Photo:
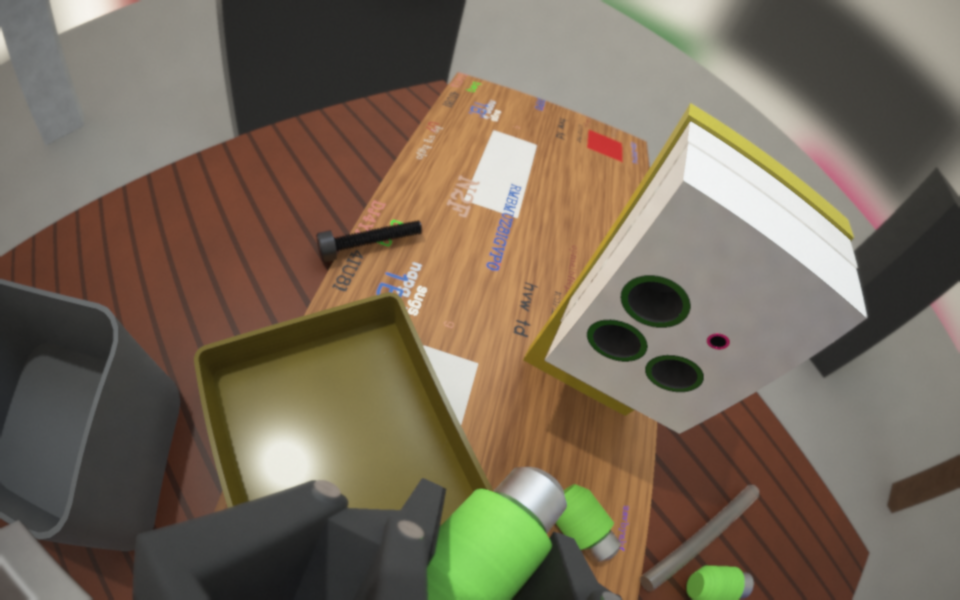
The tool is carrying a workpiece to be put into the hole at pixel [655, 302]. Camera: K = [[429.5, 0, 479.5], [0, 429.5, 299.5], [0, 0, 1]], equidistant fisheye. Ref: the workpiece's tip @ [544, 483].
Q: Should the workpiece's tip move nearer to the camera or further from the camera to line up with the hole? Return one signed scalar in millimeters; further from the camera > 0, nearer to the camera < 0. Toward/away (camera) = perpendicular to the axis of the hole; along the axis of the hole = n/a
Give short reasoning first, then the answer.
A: Tip at [544, 483], hole at [655, 302]
Gap along the axis ≈ 59.8 mm
Pushed straight in, it lands at [609, 316]
Its miss has a component of 26.3 px further from the camera
Scale that way ≈ 2.14 px/mm
Offset = 26.3 / 2.14 = 12.3 mm
So: -12.3
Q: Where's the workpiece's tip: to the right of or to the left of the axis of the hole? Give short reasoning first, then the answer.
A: Tip at [544, 483], hole at [655, 302]
Gap along the axis ≈ 59.8 mm
Pushed straight in, it lands at [609, 316]
Its miss has a component of 39.5 px to the left
Scale that way ≈ 3.11 px/mm
Offset = 39.5 / 3.11 = 12.7 mm
So: left
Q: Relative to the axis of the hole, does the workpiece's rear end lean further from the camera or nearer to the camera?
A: nearer
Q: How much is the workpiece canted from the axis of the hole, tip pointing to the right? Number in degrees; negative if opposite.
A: 14
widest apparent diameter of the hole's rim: 56 px
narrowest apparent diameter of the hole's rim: 40 px
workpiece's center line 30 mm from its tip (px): [467, 570]
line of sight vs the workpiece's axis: 65°
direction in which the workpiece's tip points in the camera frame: [0.64, -0.48, 0.60]
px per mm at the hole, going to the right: 3.2
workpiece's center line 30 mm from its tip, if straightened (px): [494, 589]
